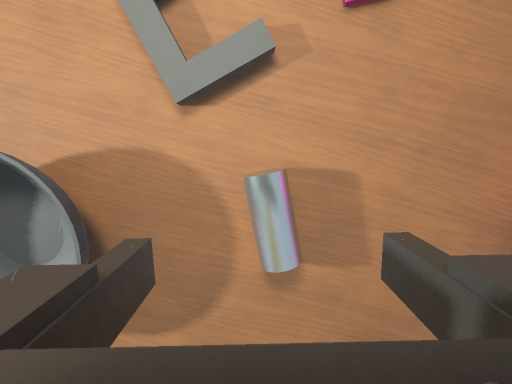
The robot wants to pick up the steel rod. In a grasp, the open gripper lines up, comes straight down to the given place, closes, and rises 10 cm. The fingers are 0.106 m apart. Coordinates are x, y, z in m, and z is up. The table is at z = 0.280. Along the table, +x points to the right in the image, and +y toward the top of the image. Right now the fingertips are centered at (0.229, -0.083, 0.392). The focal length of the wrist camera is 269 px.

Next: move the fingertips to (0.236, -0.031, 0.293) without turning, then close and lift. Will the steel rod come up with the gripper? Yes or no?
No
